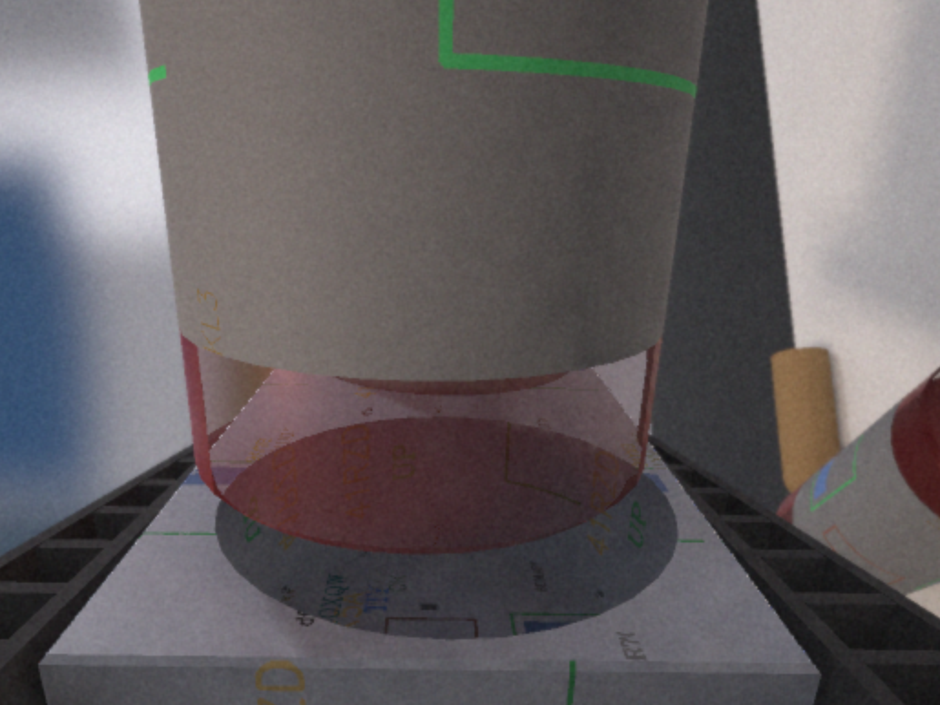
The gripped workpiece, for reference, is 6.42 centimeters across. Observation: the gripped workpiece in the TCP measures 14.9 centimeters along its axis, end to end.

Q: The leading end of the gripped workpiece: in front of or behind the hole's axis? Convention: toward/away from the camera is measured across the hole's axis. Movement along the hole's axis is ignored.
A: Behind
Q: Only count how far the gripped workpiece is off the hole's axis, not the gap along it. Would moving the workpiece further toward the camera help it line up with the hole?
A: Yes
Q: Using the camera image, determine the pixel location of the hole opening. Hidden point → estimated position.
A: (446, 494)
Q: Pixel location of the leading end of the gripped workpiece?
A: (422, 446)
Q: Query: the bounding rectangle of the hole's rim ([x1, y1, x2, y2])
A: [216, 417, 677, 638]
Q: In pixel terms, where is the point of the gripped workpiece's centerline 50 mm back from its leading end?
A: (425, 76)
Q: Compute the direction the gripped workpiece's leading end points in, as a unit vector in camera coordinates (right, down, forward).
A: [-0.02, 0.93, 0.36]
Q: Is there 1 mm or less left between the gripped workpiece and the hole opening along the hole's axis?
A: No
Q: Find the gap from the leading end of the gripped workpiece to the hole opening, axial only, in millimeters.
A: 6 mm
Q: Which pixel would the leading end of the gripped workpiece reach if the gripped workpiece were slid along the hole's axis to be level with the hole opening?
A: (422, 484)
